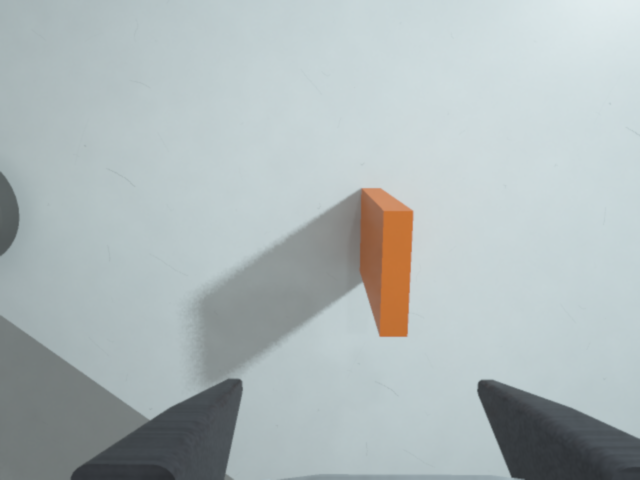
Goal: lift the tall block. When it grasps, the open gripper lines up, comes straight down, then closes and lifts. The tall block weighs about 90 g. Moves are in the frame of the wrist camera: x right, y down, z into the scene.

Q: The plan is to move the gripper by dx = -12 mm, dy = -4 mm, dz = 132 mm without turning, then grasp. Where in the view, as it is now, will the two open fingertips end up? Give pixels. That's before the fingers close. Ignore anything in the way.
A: [264, 299] and [369, 299]

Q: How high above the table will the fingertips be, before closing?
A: 78 mm

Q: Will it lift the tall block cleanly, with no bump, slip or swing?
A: No.
